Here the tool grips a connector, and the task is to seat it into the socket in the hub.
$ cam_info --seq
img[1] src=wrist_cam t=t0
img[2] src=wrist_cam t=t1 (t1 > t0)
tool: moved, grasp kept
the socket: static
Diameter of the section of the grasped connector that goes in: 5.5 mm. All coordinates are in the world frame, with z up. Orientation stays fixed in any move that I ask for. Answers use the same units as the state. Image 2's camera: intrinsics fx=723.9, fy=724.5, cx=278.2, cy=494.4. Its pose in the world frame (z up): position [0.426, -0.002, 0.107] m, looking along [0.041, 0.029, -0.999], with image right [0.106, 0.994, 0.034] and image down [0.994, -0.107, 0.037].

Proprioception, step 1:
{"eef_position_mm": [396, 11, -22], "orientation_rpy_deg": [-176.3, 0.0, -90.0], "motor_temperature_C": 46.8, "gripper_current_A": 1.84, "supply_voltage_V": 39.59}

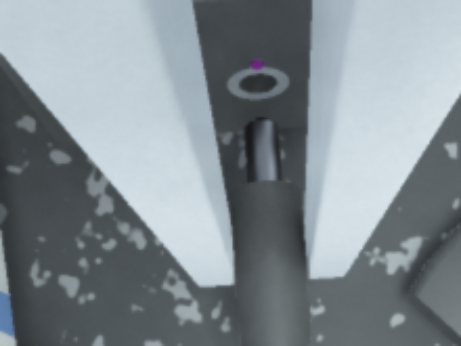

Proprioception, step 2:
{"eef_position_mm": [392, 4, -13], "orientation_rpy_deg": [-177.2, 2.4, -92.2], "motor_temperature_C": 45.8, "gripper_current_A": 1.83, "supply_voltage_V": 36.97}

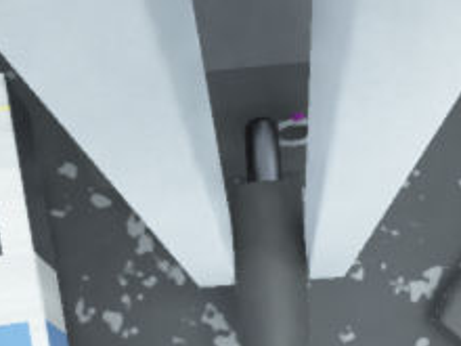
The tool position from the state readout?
[392, 4, -13]
